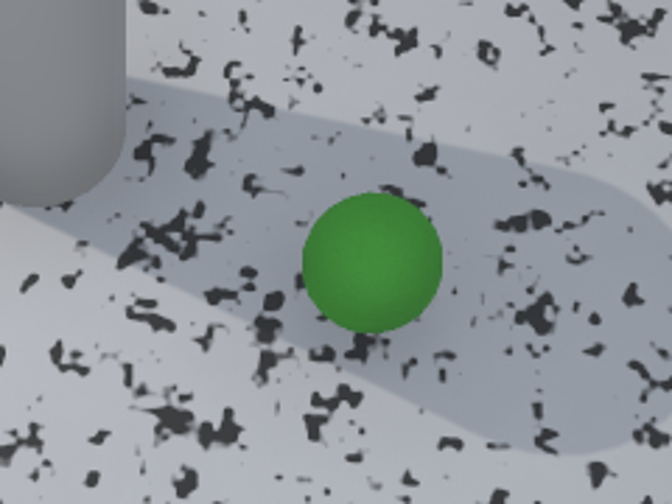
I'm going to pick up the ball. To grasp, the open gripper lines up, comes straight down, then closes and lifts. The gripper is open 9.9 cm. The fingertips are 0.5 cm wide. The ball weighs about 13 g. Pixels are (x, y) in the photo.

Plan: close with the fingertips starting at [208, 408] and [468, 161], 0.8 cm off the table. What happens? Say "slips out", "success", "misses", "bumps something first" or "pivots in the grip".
success
